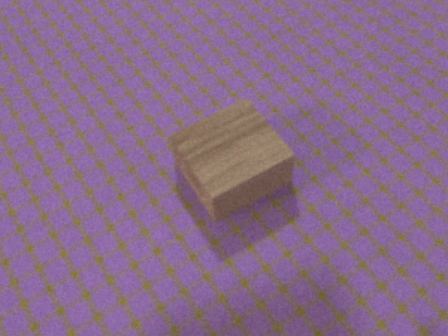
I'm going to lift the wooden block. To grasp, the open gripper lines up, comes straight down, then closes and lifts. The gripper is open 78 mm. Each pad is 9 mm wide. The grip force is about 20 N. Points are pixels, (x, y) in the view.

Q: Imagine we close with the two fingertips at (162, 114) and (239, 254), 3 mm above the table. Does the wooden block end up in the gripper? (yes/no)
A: yes
